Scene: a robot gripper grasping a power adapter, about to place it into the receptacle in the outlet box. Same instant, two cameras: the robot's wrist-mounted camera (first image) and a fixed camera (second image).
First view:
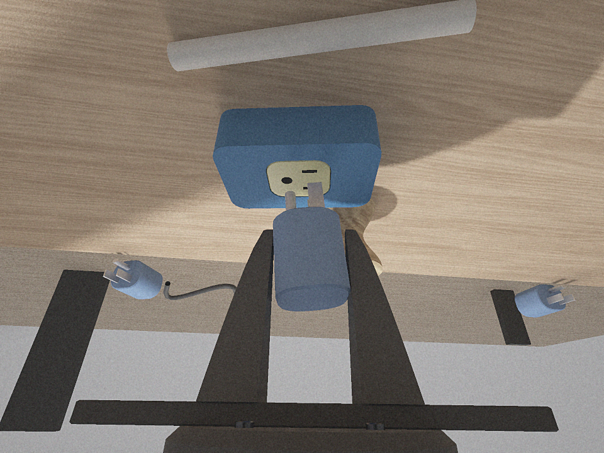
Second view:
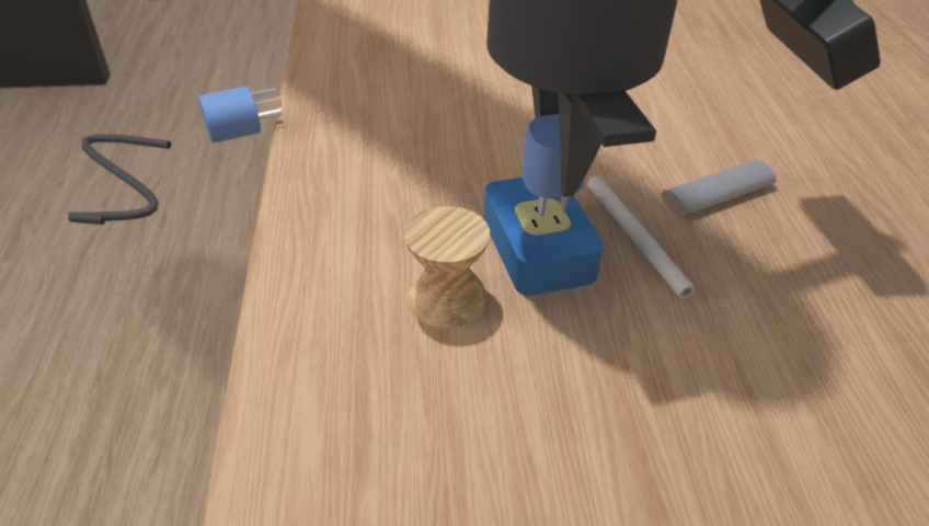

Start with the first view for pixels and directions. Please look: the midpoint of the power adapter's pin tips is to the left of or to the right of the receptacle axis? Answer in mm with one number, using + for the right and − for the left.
+2
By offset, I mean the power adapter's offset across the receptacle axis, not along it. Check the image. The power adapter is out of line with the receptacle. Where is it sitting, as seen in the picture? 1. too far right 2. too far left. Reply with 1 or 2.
1
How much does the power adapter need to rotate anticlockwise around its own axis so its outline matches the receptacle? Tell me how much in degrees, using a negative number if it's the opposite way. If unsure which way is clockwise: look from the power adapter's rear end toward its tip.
+1
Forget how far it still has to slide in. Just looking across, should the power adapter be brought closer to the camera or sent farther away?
farther away
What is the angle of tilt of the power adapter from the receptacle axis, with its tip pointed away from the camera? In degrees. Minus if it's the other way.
0
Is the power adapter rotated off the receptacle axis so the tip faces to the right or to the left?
Left
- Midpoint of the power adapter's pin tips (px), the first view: (302,192)
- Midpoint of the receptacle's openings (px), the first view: (299,180)
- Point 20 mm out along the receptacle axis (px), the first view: (298,216)
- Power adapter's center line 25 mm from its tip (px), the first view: (307,241)
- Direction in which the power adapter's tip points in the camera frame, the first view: [-0.08, -0.87, 0.49]
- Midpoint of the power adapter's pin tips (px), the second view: (548,204)
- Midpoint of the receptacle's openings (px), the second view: (542,215)
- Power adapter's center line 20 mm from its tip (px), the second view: (553,176)
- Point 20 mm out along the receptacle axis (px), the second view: (545,186)
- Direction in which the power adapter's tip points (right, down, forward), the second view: [-0.03, 0.68, 0.74]
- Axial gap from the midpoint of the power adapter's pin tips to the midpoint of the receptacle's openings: 9 mm
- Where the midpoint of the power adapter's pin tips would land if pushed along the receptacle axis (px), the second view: (547,217)
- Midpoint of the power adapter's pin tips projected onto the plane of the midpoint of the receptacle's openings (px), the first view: (303,177)
